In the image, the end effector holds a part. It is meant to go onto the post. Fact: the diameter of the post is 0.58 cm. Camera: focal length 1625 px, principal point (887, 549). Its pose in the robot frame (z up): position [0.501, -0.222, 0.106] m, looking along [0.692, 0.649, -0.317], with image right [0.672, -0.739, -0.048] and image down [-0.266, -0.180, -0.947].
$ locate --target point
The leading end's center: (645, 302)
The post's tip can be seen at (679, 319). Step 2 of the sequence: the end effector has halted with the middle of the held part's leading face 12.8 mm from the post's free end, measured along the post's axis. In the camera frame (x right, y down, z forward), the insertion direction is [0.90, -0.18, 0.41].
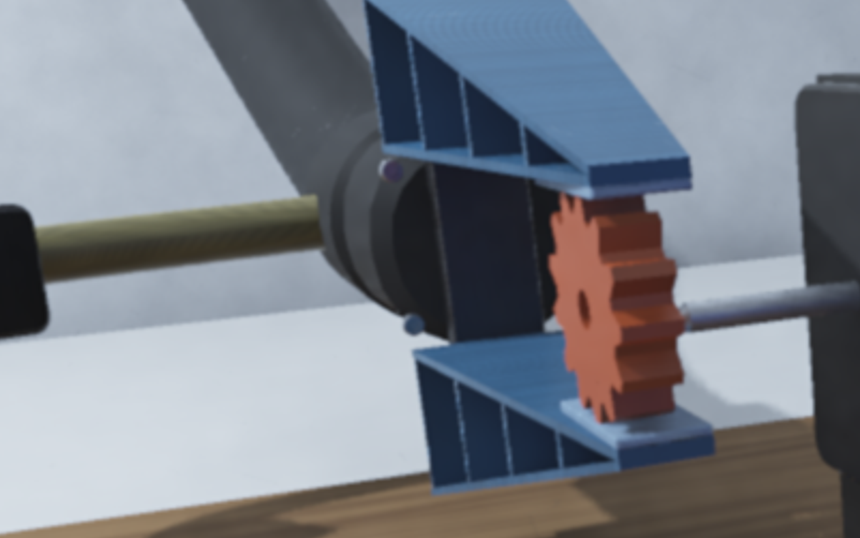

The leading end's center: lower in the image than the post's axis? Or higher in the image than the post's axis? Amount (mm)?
higher, 3.7 mm
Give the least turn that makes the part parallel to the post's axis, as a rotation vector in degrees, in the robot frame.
[0, 0, 0]
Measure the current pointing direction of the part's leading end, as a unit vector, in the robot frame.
[0.93, -0.37, 0.00]
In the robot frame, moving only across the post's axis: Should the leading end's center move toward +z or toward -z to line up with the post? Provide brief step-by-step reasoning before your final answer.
Move toward the bottom of the picture ≈ 3.7 mm, along [-0.06, -0.16, -0.98]
Move away from the viewer ≈ 21.9 mm, along [0.36, 0.92, -0.18]
z: 3.7 × -0.98 + 21.9 × -0.18 = -7.6 mm
=> -z
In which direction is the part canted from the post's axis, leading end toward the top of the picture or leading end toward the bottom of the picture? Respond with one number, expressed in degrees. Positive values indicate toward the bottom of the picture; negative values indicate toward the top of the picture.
0
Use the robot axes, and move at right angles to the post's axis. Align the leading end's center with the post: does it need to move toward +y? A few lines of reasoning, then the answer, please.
Move toward the bottom of the picture ≈ 3.7 mm, along [-0.06, -0.16, -0.98]
Move away from the viewer ≈ 21.9 mm, along [0.36, 0.92, -0.18]
y: 3.7 × -0.16 + 21.9 × 0.92 = 19.6 mm
=> yes
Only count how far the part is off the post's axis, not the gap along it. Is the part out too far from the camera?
No
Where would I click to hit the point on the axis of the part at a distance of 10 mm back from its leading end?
(588, 309)
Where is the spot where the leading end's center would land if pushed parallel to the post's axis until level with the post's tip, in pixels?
(715, 293)
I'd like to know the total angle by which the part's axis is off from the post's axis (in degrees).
0 deg
